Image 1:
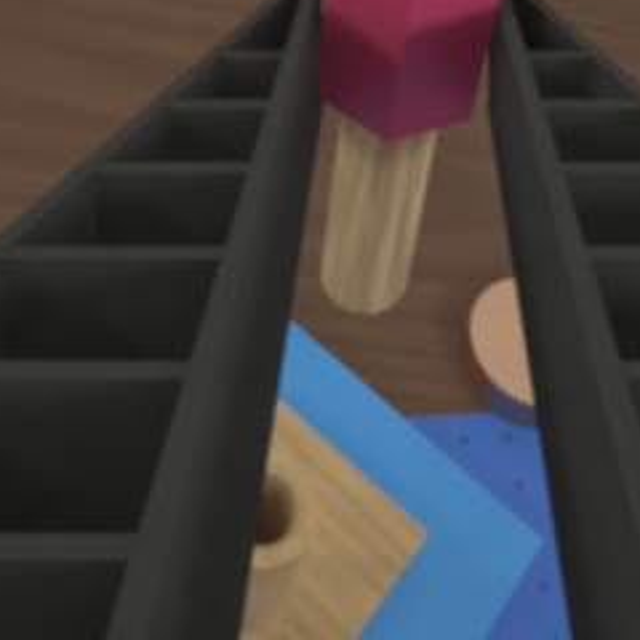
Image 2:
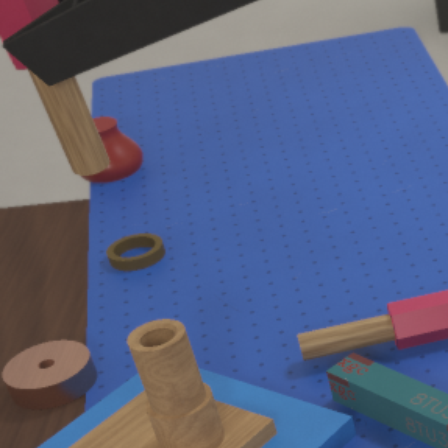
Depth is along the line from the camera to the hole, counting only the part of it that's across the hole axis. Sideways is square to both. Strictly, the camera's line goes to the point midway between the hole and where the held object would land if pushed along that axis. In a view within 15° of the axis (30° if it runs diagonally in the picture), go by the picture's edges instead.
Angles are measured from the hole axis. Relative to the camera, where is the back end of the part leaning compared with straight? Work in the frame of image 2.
Toward the camera
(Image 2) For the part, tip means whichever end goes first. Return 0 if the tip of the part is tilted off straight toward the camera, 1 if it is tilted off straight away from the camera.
1
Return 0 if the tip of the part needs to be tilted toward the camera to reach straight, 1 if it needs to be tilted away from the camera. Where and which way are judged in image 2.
0
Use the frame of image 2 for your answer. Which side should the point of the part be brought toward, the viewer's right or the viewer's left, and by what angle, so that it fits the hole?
The viewer's left, 3°
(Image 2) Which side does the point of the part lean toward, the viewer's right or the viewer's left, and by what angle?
The viewer's right, 3°
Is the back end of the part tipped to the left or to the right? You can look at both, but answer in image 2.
left
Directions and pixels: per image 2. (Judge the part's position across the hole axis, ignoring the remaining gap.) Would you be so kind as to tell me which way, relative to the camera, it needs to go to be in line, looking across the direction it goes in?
Toward the camera
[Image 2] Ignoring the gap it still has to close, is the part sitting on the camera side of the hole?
No
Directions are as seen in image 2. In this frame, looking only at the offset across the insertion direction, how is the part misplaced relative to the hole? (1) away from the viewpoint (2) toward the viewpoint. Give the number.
1
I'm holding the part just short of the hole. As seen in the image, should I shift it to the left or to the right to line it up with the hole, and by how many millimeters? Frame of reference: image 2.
To the right, 2 mm
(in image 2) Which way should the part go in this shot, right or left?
It should go right.
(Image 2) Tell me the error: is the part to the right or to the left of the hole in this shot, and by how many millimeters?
To the left, 2 millimeters
